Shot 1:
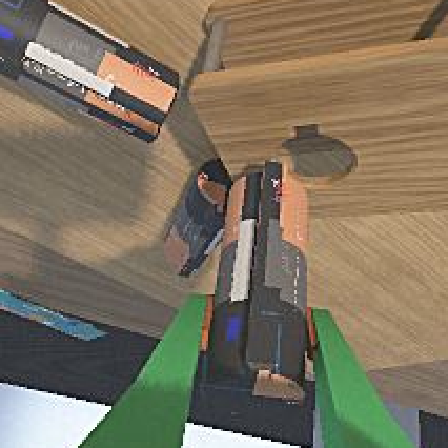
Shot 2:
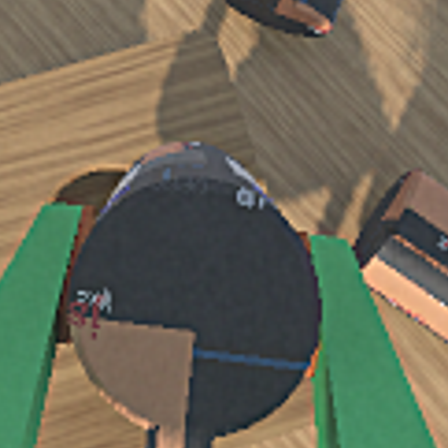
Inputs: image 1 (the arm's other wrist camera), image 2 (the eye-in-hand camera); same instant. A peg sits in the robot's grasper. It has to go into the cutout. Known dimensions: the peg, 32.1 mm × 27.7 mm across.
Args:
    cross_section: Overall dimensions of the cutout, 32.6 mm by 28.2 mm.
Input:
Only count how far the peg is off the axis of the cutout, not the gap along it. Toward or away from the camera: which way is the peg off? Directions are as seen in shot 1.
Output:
Away from the camera

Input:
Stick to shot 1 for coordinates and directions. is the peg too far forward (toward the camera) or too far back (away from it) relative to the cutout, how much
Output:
too far back, 4 mm

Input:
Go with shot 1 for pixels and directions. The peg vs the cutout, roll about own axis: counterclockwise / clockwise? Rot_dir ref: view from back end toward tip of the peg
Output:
clockwise

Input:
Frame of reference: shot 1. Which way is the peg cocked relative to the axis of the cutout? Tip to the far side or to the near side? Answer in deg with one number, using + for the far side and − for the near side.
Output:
9

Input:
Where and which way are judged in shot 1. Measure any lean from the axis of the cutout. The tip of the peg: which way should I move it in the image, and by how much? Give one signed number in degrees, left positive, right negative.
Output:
-2°

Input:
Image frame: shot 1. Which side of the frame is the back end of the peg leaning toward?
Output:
Right

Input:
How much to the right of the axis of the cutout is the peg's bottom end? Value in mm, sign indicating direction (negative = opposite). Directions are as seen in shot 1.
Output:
-15

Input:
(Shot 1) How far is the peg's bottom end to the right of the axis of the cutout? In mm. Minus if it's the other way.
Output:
-15
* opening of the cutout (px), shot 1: (314, 163)
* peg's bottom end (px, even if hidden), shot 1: (268, 198)
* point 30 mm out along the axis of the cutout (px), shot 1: (308, 235)
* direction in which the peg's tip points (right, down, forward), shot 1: [0.06, -0.77, 0.64]
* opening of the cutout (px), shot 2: (108, 240)
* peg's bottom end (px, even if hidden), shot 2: (187, 217)
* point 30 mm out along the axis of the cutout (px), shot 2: (103, 238)
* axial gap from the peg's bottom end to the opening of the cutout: 14 mm
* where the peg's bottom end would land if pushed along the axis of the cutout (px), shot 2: (183, 219)
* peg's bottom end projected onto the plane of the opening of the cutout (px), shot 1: (272, 166)

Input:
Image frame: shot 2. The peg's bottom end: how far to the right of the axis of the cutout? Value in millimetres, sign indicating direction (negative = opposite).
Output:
15

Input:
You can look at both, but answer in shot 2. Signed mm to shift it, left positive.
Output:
15 mm
